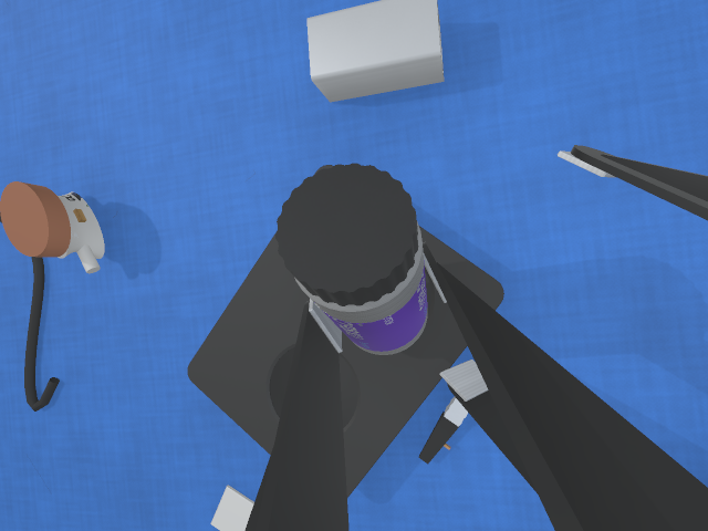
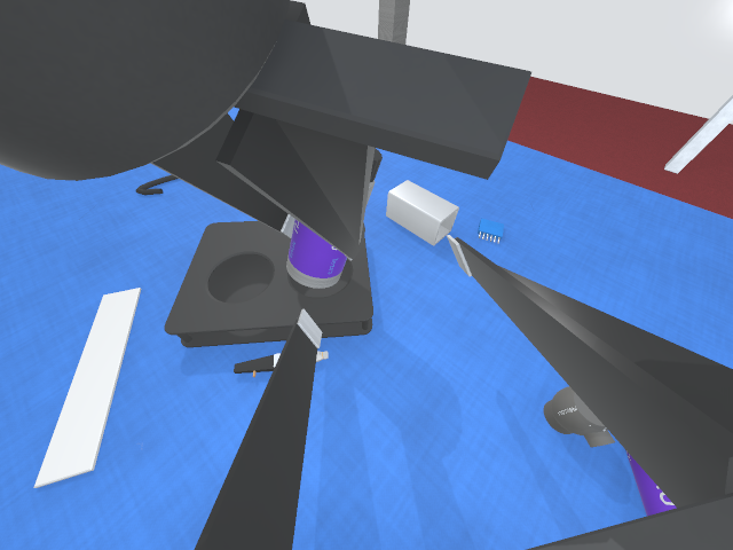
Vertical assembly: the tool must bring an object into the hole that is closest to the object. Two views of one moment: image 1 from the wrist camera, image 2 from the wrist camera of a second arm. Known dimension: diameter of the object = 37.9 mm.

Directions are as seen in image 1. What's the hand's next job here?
Tilt the object's back end 4 degrees left and 21 degrees toward the bottom of the picture, pivoting on its leading end. Move the object 3.0 mm left and 6.7 mm toward the top of the picture. Then guide it straight in.
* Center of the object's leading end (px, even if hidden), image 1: (384, 312)
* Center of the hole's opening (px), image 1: (381, 295)
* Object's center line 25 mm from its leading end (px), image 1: (376, 296)
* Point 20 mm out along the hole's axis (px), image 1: (372, 299)
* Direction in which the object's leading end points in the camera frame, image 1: [0.18, 0.35, 0.92]
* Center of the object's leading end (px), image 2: (313, 270)
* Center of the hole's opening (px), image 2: (320, 271)
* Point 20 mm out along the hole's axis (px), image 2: (317, 253)
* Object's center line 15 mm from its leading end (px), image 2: (318, 254)
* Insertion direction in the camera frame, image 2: [-0.02, 0.61, 0.79]
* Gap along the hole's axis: 8.7 mm
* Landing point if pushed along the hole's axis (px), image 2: (315, 278)
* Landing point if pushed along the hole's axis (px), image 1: (387, 310)
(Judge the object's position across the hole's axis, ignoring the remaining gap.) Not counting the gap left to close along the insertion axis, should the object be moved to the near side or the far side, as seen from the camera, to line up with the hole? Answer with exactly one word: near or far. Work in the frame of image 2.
far
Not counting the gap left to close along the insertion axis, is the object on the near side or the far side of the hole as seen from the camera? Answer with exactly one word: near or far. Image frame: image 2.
near
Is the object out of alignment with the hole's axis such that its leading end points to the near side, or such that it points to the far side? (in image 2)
Near side
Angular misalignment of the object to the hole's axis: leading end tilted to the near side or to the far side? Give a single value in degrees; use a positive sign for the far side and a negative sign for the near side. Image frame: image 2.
-6
